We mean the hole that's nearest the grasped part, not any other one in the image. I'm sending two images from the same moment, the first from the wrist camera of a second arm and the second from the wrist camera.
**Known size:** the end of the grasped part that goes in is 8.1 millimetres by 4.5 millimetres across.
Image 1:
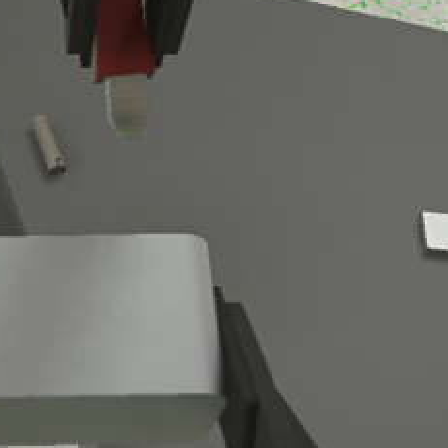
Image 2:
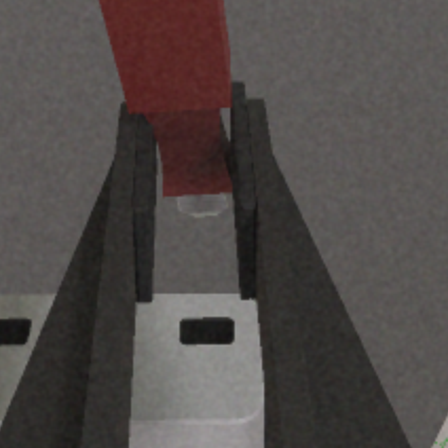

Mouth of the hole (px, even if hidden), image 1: (141,279)
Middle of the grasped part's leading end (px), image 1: (131,139)
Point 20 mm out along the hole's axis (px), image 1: (133,181)
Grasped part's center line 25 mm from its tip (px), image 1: (117,15)
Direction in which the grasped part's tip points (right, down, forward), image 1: [0.10, 0.98, -0.18]
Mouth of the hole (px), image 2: (207,330)
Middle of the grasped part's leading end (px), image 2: (205,210)
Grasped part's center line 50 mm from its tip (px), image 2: (171,34)
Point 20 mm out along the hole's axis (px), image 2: (205,242)
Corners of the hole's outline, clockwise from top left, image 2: (182,319), (232,318), (232,343), (180,343)
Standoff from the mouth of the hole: 28.3 mm
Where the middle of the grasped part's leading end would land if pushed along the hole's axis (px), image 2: (207,338)
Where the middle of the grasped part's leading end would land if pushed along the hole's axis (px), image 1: (142,275)
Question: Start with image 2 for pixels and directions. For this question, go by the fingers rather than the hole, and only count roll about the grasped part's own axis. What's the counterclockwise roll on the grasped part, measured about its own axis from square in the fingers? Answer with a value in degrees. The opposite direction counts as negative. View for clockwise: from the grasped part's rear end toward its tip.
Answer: -1
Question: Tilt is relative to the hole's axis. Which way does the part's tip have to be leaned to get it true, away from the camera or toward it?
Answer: Toward
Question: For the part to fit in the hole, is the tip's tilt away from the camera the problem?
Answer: Yes
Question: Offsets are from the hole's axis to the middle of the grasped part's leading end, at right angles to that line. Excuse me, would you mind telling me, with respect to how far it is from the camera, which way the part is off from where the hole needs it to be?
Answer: Too near the camera
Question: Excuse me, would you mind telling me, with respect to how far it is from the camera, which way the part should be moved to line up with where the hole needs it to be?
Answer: Farther from the camera
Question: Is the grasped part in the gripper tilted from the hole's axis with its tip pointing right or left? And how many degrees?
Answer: Right, 5 degrees
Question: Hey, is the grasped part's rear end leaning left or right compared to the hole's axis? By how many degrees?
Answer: Left, 5 degrees
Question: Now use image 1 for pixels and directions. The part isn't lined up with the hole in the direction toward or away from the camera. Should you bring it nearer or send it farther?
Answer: Farther
